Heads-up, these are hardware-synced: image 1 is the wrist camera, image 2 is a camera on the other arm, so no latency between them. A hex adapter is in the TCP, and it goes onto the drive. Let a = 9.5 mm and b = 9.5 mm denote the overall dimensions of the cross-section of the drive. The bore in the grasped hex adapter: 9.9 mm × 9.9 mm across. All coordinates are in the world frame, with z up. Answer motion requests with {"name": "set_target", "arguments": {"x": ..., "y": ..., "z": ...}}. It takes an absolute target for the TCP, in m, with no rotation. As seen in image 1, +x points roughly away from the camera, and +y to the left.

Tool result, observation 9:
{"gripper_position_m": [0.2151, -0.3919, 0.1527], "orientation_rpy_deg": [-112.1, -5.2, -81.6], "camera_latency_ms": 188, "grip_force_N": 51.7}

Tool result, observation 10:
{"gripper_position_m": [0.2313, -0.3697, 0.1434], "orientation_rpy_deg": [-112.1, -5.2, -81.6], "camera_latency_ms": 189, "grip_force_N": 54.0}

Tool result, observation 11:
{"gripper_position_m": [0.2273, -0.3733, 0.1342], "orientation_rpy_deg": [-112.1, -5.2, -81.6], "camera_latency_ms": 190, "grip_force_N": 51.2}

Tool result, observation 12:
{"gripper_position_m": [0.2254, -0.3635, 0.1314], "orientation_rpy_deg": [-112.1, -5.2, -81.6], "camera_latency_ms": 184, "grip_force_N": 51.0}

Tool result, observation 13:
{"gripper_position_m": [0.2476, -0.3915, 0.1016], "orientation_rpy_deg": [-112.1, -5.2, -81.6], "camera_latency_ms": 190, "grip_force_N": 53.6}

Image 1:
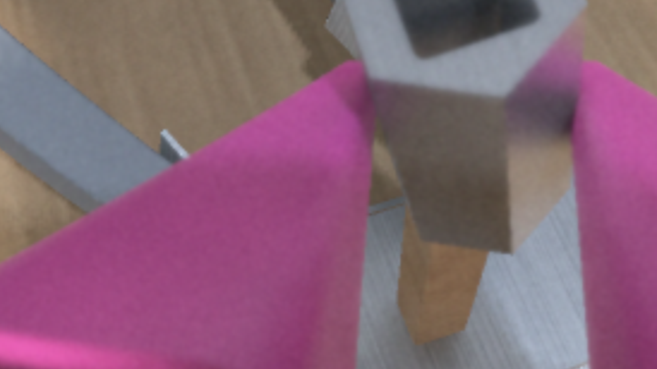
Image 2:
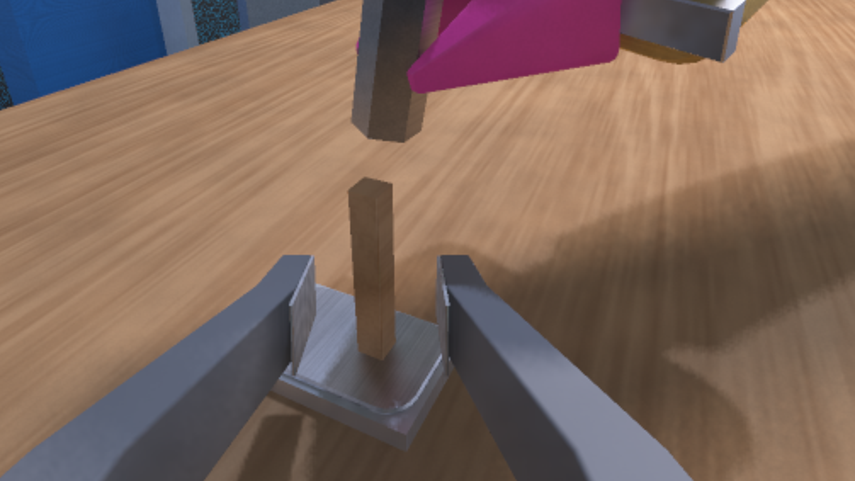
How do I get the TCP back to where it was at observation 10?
{"name": "set_target", "arguments": {"x": 0.2313, "y": -0.3697, "z": 0.1434}}

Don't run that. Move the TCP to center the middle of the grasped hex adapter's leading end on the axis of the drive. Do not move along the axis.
{"name": "set_target", "arguments": {"x": 0.2545, "y": -0.3893, "z": 0.1016}}

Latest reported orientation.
[-112.1, -5.2, -81.6]
